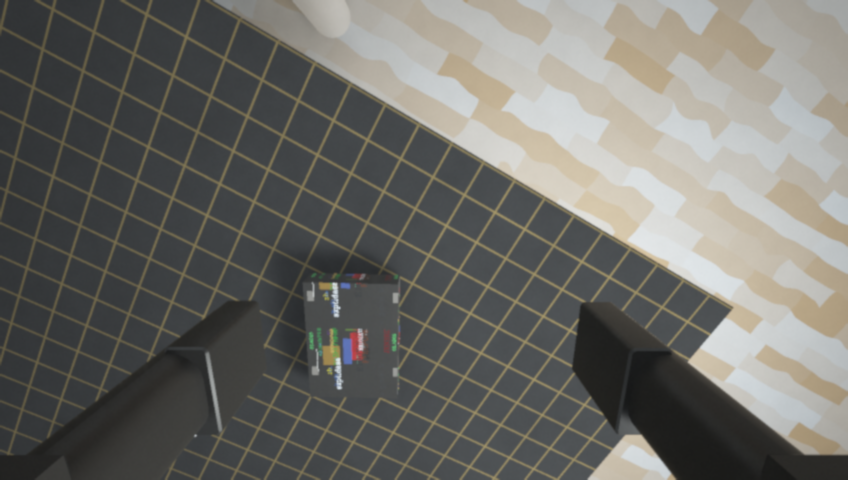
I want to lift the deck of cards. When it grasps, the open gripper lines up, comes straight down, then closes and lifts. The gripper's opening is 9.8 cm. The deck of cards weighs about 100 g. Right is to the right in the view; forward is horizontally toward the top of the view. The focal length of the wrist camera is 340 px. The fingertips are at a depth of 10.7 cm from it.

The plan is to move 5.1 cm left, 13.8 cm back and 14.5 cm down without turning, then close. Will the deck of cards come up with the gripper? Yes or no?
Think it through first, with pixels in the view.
Open fingertips: (300, 393) and (418, 393)
Their height above the table: 0.7 cm
Way in: clear.
The fingers overlap it by 1.2 cm from their tips.
Width at the pads: 6.7 cm
Once gripped, the pads press on it head-on.
Weight: about 100 g
Center of mass: (354, 336), 4.7 cm horizontally from the middle of where it's gripped
The pads can hold that.
Answer: Yes

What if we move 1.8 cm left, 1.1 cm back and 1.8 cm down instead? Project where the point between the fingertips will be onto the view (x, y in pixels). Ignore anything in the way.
(373, 337)

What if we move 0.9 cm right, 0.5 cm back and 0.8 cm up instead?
(450, 365)

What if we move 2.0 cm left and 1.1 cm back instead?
(357, 366)

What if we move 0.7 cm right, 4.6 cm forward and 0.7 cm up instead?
(447, 194)

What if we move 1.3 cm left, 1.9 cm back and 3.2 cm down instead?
(389, 338)

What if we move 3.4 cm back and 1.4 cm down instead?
(420, 397)

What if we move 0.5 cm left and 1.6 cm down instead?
(407, 313)

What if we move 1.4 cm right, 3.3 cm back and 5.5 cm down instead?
(448, 338)
